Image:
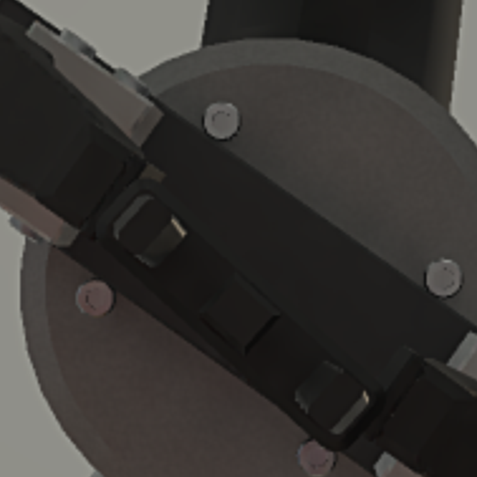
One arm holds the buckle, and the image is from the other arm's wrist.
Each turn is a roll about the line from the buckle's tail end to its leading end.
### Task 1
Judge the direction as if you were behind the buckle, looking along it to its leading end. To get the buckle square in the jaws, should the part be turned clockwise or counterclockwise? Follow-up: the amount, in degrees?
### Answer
7° clockwise
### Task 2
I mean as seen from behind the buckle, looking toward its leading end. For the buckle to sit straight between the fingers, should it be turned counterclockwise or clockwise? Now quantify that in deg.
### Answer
7° clockwise
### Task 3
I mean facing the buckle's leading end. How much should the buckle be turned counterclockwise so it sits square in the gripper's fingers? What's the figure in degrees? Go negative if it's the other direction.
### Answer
7
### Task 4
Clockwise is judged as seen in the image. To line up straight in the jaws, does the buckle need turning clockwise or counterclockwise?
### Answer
Counterclockwise
